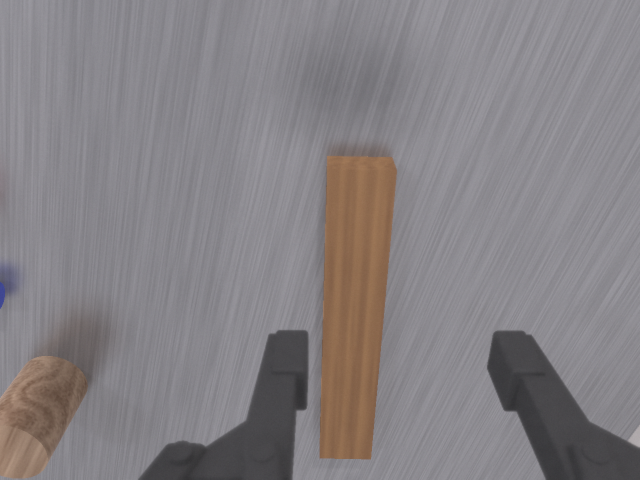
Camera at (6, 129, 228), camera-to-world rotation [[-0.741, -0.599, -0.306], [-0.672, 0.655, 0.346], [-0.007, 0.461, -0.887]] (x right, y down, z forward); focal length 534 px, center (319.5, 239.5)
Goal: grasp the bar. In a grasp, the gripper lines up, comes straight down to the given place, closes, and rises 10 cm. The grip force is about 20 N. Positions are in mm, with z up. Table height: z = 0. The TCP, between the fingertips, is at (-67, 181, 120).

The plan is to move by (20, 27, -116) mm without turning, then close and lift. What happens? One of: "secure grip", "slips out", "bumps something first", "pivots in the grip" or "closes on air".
bumps something first

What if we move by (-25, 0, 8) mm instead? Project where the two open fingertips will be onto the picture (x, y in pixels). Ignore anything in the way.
(379, 421) and (559, 422)

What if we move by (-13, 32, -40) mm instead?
(279, 348) and (411, 348)

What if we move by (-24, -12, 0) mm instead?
(407, 371) and (584, 371)

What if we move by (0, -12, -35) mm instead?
(337, 253) and (489, 253)

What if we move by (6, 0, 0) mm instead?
(290, 336) and (474, 337)

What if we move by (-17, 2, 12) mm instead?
(353, 422) and (541, 423)

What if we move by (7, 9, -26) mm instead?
(271, 297) and (425, 298)
